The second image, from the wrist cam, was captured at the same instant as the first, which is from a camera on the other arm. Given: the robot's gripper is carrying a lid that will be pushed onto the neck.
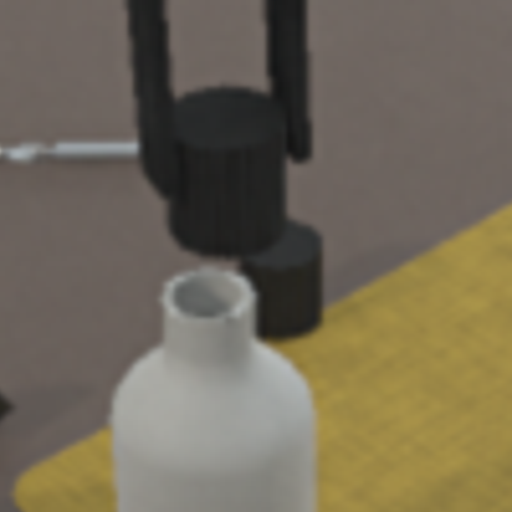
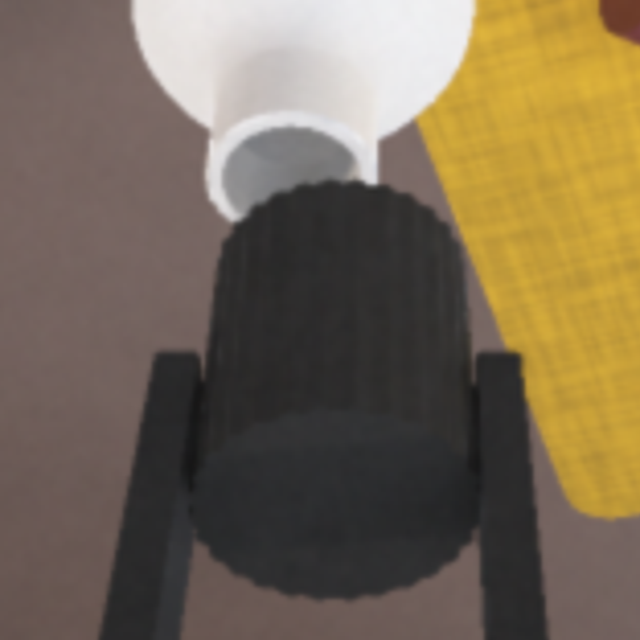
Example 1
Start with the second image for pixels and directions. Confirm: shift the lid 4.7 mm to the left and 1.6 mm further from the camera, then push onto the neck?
Yes. It's already straight, so go ahead.

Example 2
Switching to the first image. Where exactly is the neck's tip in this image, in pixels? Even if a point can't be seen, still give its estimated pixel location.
(207, 294)

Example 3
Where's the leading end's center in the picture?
(227, 225)

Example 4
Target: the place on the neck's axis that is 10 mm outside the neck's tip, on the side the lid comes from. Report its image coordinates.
(205, 248)

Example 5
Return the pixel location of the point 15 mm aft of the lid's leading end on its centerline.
(225, 151)

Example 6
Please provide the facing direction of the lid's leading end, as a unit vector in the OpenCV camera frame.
[0.04, 0.88, 0.48]

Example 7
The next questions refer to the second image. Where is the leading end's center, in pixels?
(341, 273)

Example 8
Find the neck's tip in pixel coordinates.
(292, 180)

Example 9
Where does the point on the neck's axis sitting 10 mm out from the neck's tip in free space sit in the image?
(286, 262)

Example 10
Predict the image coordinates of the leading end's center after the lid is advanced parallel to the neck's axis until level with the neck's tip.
(343, 169)

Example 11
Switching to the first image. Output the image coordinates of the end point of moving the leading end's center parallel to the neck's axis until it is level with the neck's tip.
(229, 284)

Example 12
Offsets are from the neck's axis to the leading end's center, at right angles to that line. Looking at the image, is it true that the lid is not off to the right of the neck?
No

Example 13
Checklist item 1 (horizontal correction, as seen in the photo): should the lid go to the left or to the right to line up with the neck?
Left
